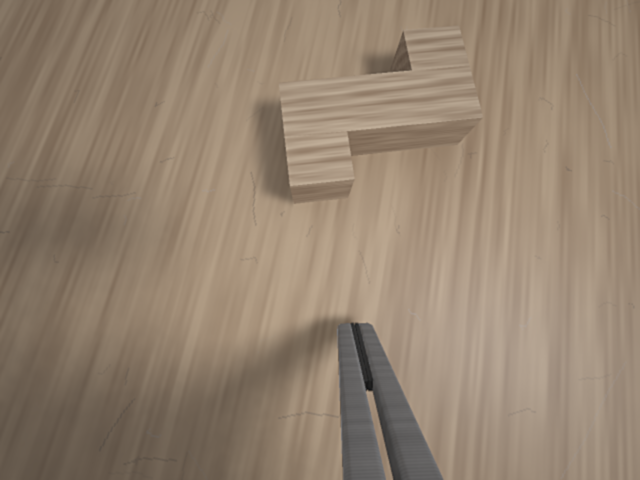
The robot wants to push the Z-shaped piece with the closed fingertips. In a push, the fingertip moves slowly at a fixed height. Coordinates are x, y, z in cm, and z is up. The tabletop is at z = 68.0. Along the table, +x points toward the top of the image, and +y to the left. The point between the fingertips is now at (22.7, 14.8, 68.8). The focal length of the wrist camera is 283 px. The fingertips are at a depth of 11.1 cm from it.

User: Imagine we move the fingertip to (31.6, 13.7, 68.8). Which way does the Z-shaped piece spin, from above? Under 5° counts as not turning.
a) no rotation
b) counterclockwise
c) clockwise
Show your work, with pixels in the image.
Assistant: The push goes from (354, 327) to (374, 122).
In the image, it goes mostly up.
The center of mass is at (374, 116). Projected to the push's height, it's at (373, 120).
The push's line passes through the center of mass.
Pushing up, through the center of mass, slides it with almost no turn.
Answer: a

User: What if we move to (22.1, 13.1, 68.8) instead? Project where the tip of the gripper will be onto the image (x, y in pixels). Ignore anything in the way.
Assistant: (397, 341)
